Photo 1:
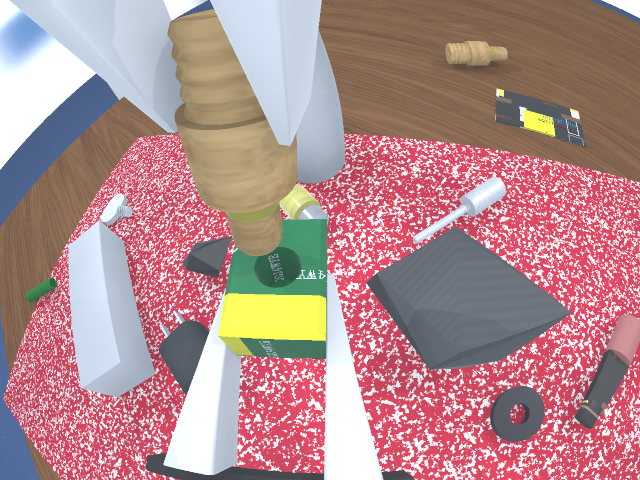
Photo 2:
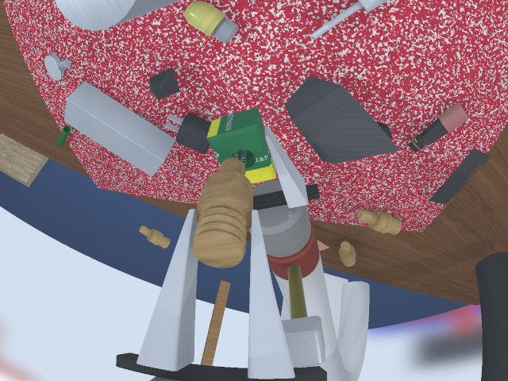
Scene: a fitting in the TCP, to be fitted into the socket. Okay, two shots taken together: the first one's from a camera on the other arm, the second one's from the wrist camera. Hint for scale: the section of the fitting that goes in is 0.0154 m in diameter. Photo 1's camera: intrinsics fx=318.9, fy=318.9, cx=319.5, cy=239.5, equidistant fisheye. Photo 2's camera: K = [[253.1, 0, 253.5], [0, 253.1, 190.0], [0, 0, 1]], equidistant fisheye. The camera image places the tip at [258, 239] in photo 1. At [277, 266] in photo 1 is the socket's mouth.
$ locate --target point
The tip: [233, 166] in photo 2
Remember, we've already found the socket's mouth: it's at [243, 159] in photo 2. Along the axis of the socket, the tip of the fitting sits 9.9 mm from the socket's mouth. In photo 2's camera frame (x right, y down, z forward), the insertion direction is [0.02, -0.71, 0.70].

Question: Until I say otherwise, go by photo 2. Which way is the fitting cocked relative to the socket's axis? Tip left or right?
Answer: right
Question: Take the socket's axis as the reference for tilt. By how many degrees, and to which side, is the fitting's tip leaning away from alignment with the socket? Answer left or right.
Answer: 2 degrees, right
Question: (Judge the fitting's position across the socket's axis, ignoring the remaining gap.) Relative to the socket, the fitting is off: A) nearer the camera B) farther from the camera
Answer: A
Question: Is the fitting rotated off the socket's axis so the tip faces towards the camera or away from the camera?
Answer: away
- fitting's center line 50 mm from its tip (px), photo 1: [231, 81]
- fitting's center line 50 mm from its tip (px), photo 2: [222, 226]
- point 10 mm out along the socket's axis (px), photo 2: [242, 169]
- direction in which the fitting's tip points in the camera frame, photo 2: [0.04, -0.62, 0.78]
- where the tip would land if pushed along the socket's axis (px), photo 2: [234, 156]
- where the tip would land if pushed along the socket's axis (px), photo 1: [264, 257]
